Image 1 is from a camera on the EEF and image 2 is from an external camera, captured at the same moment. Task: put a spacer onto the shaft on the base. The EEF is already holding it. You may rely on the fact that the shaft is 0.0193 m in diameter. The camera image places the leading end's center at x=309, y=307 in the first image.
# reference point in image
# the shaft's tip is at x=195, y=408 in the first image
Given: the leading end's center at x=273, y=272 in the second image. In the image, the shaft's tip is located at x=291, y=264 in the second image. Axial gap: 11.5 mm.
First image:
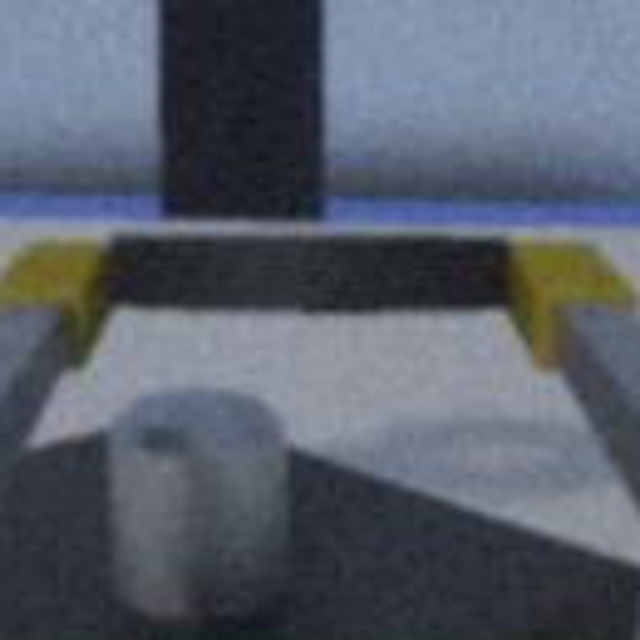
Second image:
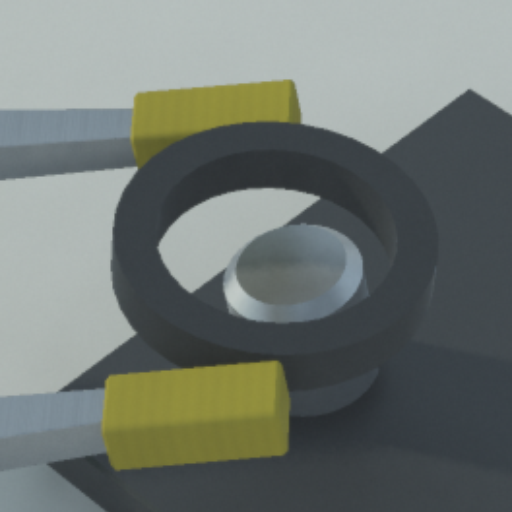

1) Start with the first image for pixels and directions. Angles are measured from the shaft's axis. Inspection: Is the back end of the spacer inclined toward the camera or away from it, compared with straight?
The back end is inclined 12.6° away from the camera.

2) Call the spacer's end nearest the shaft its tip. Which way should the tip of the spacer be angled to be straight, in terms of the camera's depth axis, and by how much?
Away from the camera, 12.6°

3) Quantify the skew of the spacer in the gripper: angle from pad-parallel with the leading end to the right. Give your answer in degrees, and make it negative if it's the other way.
-0.4

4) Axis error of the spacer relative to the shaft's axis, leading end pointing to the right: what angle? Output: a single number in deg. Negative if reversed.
-0.8

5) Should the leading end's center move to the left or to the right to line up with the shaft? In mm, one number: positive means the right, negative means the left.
-12

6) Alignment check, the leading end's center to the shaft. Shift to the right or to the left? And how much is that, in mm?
Left, 12 mm

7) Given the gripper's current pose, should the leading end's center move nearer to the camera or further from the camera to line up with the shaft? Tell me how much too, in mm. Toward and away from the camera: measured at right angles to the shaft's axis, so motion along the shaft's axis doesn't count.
Further, 1 mm
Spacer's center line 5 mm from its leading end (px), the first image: x=309, y=260
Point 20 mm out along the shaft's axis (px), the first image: x=192, y=228
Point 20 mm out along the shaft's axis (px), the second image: x=268, y=161
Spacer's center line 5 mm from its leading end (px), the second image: x=276, y=246
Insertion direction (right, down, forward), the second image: [0.03, 0.72, 0.69]
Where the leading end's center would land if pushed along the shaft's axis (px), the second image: x=286, y=330
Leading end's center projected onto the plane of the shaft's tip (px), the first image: x=309, y=409
